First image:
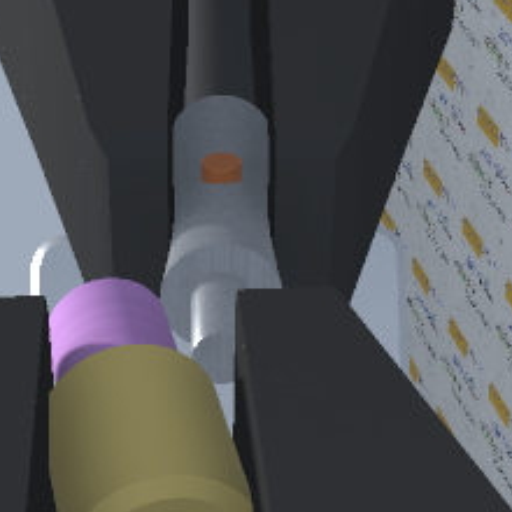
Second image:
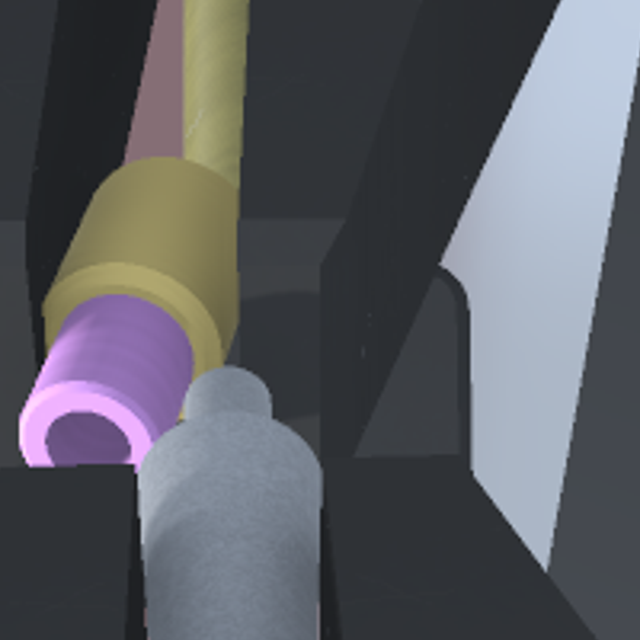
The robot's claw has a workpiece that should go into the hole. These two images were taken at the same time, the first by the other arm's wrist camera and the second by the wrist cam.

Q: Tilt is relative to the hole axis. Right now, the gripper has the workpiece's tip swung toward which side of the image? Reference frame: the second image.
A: Left

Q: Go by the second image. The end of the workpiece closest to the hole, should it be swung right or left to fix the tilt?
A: It should be swung right.

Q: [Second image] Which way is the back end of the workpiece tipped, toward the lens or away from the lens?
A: Toward the lens

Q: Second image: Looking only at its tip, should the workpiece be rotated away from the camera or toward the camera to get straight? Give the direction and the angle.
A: Toward the camera, 6°

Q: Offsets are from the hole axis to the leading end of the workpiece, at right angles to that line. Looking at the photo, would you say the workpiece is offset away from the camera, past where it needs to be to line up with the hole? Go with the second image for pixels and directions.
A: No

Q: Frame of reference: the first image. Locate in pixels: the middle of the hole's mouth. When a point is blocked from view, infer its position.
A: (106, 327)

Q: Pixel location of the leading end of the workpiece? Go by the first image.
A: (221, 358)

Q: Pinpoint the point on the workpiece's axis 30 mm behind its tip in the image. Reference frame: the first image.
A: (220, 172)

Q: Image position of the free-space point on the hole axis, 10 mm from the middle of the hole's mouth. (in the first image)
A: (85, 251)

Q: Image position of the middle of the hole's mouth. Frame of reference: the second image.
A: (88, 448)

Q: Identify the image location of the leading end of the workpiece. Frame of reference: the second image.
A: (227, 403)

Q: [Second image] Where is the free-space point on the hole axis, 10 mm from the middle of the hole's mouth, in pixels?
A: (44, 557)

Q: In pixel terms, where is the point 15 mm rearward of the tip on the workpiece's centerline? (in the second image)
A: (231, 570)

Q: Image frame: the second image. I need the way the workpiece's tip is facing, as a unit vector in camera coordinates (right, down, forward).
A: [0.00, -0.66, 0.75]

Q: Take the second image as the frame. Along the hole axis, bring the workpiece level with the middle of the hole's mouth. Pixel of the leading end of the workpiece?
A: (237, 373)

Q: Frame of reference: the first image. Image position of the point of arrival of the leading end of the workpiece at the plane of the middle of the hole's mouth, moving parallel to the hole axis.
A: (229, 381)

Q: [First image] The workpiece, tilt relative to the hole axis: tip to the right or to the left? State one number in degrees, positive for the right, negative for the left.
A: -11
